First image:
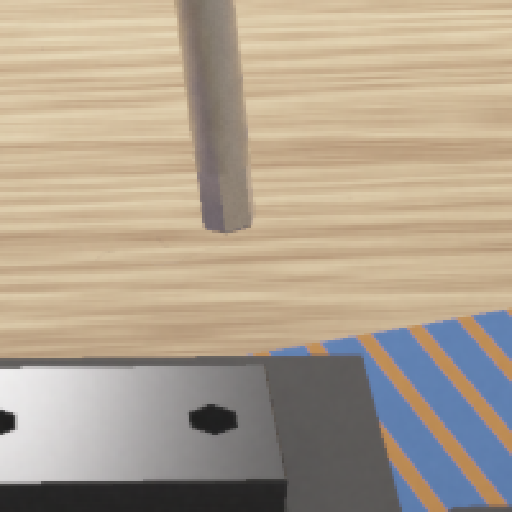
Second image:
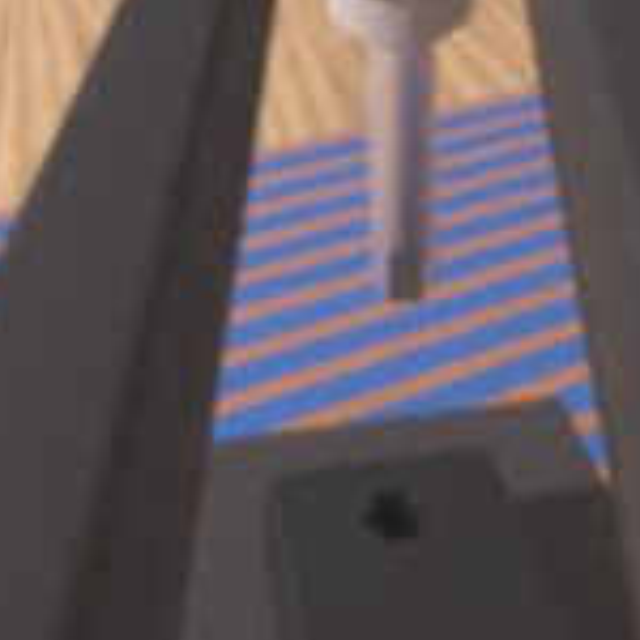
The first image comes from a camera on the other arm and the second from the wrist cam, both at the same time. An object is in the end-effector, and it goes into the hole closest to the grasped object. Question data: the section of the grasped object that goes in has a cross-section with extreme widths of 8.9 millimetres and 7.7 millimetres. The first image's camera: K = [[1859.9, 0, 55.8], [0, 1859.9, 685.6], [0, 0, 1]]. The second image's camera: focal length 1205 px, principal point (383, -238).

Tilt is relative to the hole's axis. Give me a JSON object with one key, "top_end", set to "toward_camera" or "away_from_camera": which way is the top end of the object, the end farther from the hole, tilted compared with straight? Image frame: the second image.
{"top_end": "toward_camera"}

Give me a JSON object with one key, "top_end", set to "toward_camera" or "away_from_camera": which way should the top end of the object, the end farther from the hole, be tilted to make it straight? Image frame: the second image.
{"top_end": "away_from_camera"}

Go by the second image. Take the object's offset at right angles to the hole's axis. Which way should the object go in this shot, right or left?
It should go right.

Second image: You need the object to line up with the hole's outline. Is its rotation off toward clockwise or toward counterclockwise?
It's off toward clockwise.

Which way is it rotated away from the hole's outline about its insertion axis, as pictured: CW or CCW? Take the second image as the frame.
CW

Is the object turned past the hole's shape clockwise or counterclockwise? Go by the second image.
clockwise

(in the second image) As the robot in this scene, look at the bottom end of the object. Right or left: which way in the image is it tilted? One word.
right

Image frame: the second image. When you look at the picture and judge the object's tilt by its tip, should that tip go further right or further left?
The tip should go further left.
